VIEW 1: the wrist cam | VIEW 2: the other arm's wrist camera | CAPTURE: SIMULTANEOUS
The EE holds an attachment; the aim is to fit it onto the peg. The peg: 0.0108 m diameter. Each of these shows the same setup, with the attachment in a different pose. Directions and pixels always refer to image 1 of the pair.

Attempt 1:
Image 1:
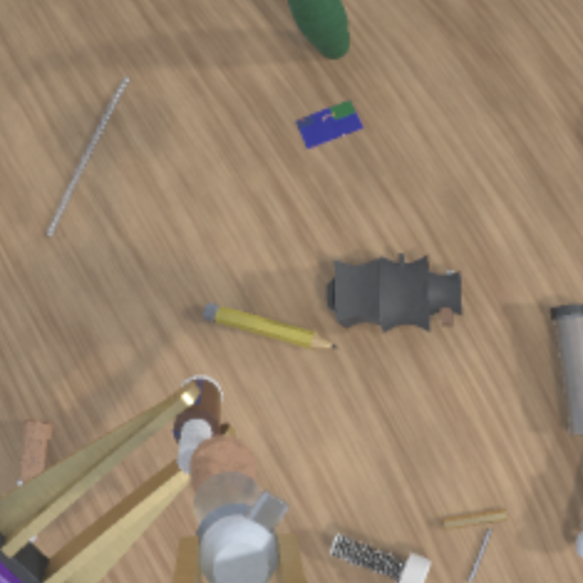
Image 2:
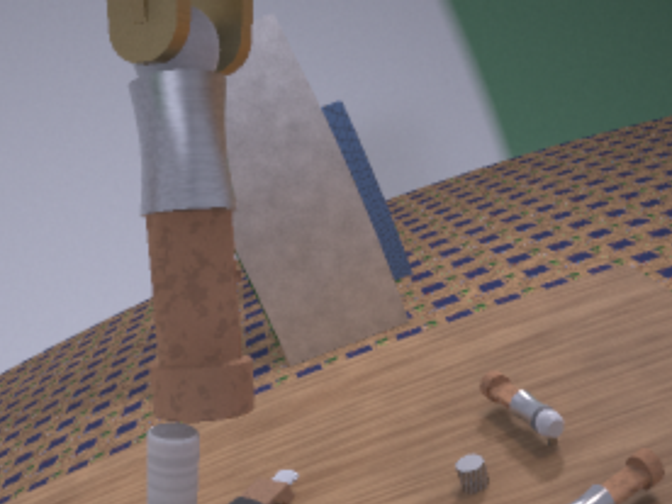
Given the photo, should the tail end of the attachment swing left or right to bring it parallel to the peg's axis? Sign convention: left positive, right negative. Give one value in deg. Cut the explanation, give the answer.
2.5
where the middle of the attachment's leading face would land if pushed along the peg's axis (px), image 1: (222, 463)

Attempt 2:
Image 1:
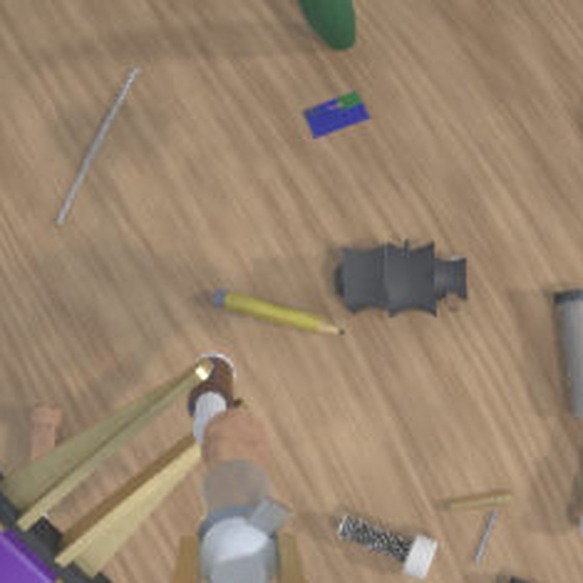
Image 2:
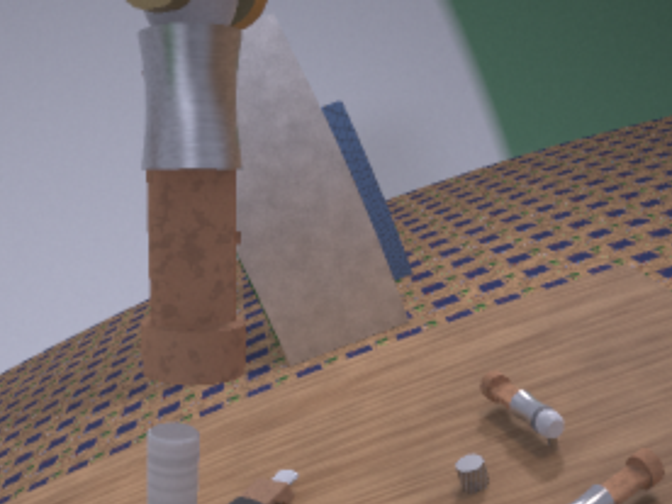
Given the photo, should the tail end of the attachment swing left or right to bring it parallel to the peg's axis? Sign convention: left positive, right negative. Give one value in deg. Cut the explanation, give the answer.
0.0
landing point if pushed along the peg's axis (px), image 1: (234, 427)
